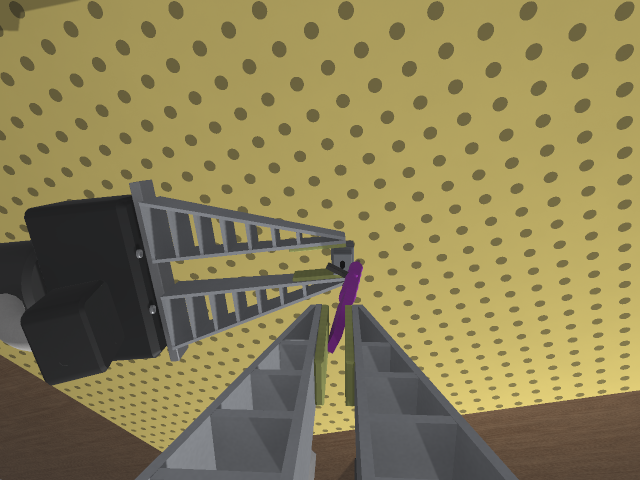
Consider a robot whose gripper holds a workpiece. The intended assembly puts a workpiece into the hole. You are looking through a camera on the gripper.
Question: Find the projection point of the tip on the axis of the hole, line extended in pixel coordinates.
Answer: (342, 271)
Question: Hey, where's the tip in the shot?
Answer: (357, 263)
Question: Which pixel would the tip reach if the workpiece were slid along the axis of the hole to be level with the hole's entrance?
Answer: (356, 256)
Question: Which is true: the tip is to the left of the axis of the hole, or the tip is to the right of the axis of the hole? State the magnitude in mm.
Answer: 8.0 mm right
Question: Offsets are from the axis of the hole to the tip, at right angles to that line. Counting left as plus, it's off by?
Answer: -8.0 mm
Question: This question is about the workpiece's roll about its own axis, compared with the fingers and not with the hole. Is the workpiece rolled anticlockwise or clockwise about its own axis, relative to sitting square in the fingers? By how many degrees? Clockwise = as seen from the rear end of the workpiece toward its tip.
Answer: Hard to tell from this view: somewhere between 30 degrees clockwise and 3 degrees anticlockwise. A closer look or another angle would help.
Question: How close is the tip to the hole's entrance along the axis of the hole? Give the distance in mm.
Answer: 11.7 mm
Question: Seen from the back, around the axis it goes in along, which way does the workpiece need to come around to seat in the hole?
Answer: Counterclockwise
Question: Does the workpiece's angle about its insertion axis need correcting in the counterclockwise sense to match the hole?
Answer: Yes.
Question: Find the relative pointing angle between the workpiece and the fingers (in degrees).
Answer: 8
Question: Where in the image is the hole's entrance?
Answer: (342, 264)
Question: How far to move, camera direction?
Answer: 4.5 mm away from the camera.
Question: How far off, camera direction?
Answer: 4.5 mm too close to the camera.
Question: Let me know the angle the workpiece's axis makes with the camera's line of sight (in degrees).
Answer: 19
